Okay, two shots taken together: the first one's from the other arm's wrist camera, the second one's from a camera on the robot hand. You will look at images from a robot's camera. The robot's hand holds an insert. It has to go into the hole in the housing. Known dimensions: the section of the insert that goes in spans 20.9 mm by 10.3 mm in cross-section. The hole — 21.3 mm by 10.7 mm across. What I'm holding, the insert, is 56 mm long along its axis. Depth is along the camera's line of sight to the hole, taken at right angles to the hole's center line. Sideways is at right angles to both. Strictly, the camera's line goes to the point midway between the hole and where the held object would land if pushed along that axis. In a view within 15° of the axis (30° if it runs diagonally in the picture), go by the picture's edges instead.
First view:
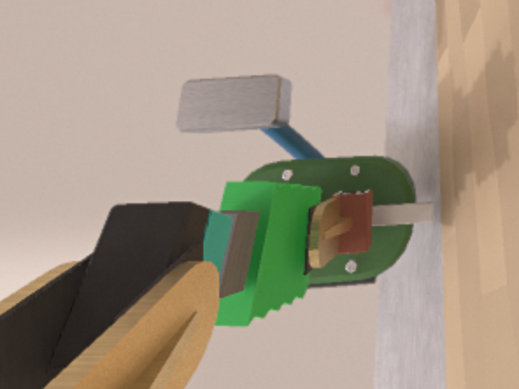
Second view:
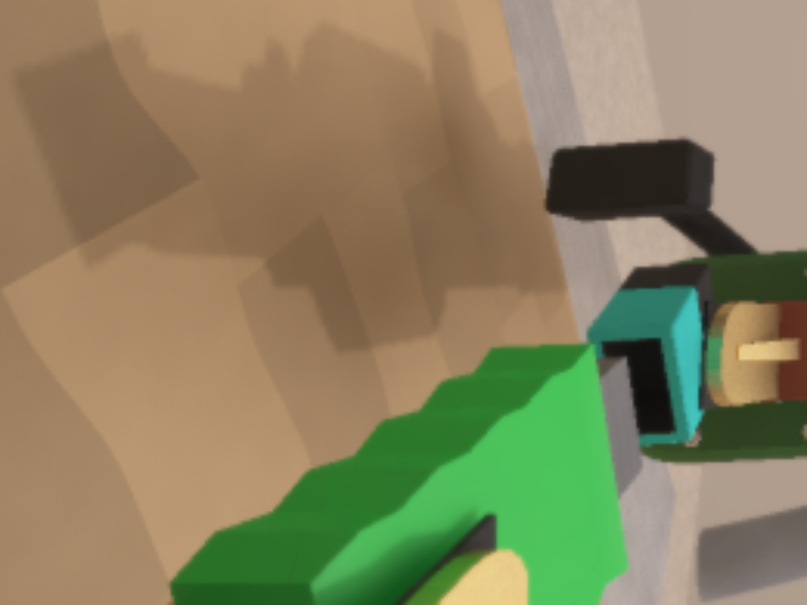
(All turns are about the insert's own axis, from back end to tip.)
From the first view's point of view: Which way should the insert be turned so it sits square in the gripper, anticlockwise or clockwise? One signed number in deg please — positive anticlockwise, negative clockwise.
4
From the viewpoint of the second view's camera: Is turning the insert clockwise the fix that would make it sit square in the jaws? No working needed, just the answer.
yes
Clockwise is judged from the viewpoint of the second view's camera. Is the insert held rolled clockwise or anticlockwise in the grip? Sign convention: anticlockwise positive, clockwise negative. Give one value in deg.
4
